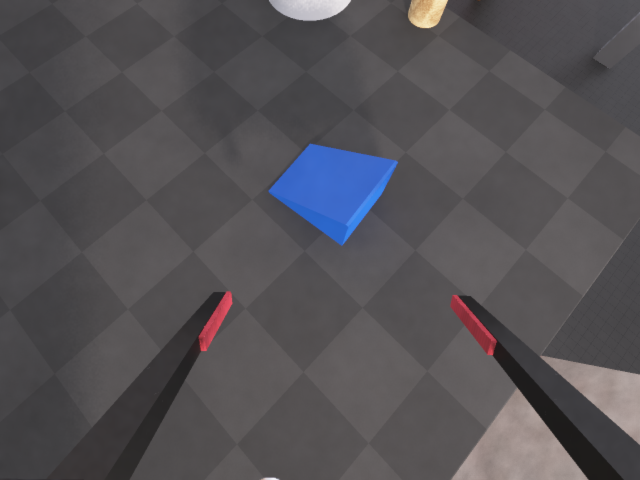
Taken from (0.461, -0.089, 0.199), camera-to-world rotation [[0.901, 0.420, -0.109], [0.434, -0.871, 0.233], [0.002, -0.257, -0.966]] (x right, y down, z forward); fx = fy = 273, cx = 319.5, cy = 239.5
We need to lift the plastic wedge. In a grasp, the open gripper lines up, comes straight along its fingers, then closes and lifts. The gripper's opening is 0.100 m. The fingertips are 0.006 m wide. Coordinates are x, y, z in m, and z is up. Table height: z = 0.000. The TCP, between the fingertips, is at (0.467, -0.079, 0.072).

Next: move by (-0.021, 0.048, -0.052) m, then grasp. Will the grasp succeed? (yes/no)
no

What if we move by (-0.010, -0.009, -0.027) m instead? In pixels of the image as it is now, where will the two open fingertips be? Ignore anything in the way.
(222, 305) and (404, 308)

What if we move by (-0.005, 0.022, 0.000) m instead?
(246, 249) and (455, 252)

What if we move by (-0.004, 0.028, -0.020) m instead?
(262, 249) and (443, 252)

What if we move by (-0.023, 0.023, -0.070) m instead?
(249, 260) and (386, 262)

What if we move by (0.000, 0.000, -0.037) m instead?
(251, 300) and (421, 303)

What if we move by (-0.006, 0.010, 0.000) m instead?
(232, 271) and (446, 274)

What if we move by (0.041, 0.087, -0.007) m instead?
(384, 182) and (569, 185)
